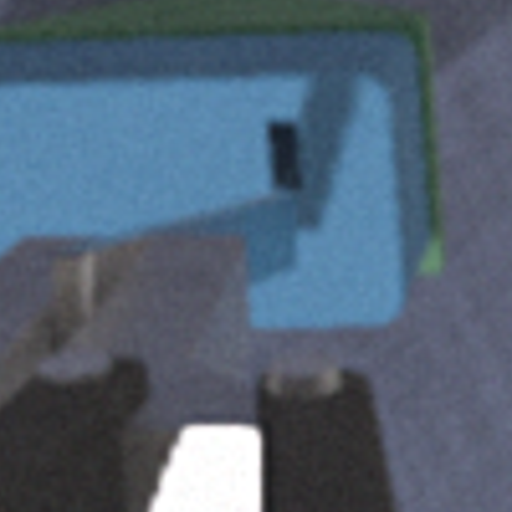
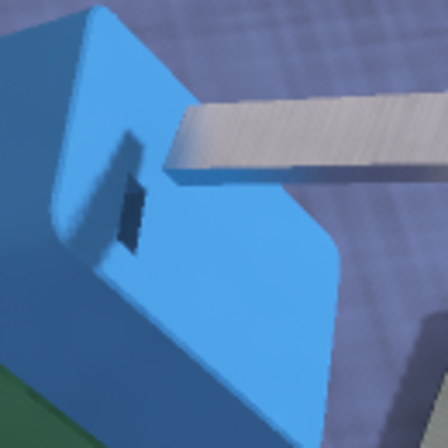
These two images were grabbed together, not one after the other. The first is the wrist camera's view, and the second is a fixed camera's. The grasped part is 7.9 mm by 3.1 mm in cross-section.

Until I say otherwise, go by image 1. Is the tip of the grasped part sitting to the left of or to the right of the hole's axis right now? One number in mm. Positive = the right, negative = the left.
0.5

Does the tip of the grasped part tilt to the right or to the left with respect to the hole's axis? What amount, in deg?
1 degree right

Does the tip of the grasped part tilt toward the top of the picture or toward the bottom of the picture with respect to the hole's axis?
down

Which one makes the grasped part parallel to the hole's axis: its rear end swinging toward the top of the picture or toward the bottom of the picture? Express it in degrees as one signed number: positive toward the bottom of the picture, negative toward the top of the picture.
13

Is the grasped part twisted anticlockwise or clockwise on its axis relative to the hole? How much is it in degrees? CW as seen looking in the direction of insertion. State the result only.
2 degrees clockwise

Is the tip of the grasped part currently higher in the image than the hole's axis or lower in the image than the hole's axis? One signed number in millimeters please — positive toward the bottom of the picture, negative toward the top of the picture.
7.2

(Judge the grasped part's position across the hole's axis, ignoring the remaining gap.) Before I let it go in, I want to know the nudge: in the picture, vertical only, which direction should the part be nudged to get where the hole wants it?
Up
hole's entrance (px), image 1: (284, 155)
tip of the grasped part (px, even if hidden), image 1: (284, 229)
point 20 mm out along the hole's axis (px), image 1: (246, 207)
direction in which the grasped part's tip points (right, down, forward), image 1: [0.02, -0.06, 1.00]
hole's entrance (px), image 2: (132, 214)
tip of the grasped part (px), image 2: (178, 145)
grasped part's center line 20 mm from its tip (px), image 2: (343, 140)
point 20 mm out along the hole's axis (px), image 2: (302, 173)
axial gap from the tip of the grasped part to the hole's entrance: 4.7 mm
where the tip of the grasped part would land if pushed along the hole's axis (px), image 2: (140, 155)
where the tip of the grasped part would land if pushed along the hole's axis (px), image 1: (292, 217)
